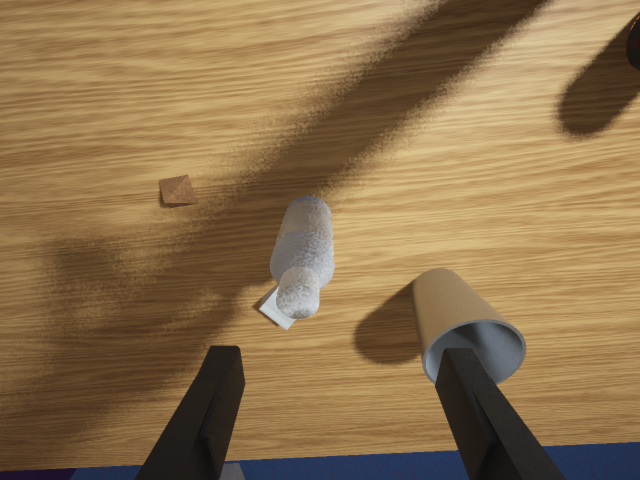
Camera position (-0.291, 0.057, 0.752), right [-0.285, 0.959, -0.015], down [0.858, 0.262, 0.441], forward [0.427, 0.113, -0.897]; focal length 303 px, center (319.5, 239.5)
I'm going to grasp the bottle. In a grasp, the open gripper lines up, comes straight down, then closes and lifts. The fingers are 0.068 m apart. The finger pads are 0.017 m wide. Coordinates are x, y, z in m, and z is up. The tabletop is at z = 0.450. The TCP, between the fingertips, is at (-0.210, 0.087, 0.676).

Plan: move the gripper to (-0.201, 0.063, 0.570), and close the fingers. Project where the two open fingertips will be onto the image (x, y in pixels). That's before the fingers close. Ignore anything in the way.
(243, 237) and (345, 238)

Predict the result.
The fingers miss it, and close on air.

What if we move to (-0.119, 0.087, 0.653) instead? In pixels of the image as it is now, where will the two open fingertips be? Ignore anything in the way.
(224, 444) and (348, 446)

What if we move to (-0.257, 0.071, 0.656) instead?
(235, 213) and (437, 214)

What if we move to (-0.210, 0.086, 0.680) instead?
(235, 374) and (438, 377)

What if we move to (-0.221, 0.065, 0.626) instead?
(225, 254) and (369, 255)
